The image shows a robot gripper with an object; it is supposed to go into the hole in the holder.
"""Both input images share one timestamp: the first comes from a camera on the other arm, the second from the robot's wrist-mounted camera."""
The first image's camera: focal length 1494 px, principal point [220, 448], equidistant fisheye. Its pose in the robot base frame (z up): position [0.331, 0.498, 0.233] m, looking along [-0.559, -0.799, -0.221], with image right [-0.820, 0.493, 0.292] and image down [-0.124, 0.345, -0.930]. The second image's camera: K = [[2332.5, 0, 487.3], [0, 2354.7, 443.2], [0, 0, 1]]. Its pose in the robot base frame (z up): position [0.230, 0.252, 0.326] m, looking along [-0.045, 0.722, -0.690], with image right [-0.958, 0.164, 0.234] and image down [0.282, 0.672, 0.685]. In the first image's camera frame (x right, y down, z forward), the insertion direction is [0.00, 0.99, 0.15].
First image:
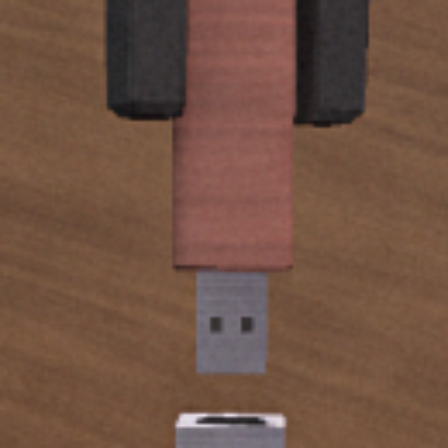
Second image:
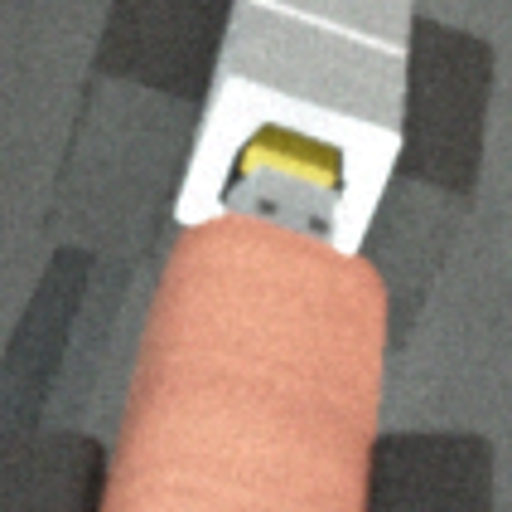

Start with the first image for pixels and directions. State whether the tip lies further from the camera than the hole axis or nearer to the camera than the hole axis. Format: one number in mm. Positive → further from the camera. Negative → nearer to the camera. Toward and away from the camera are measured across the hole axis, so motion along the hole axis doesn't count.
0.0
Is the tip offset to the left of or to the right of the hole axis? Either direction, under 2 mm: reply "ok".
ok
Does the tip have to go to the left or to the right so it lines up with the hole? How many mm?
0.0 mm
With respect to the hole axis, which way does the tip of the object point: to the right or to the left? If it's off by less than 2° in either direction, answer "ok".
ok
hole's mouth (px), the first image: [231, 420]
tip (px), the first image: [231, 371]
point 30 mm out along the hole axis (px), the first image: [232, 166]
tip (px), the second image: [281, 219]
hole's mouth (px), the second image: [287, 178]
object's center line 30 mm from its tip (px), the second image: [239, 474]
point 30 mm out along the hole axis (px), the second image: [248, 417]
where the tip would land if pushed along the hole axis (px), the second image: [288, 178]
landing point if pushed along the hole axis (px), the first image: [231, 420]
